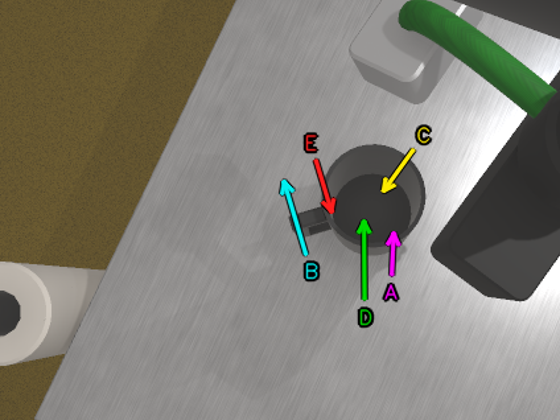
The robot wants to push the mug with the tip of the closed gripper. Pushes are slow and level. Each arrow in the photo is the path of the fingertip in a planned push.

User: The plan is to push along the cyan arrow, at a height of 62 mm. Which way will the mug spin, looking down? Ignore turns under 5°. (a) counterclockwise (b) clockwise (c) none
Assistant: b
